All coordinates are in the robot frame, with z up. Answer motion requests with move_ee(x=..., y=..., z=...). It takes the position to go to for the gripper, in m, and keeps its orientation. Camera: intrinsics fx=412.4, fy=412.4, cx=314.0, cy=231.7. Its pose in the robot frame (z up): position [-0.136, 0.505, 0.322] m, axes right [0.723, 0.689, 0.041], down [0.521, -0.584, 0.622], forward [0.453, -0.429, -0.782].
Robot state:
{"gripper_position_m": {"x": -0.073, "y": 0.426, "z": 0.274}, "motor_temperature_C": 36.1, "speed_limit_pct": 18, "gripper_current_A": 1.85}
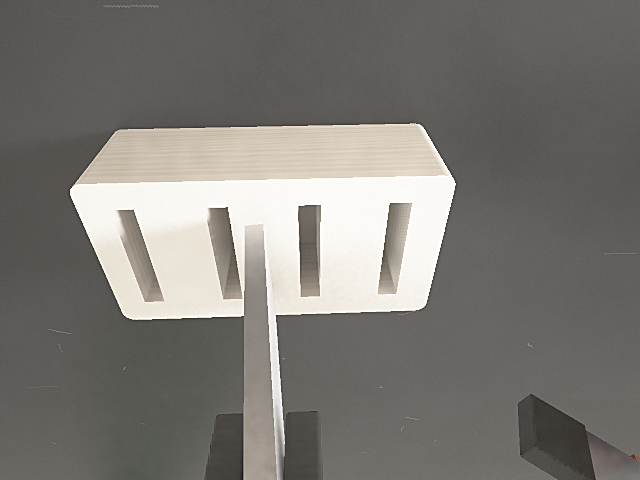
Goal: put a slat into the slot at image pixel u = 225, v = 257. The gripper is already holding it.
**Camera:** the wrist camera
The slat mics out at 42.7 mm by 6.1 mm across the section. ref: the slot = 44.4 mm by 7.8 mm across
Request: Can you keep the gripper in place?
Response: move_ee(x=-0.073, y=0.426, z=0.274)
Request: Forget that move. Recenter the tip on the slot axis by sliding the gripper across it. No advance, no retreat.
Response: move_ee(x=-0.084, y=0.418, z=0.274)
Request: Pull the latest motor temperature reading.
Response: 36.1 C
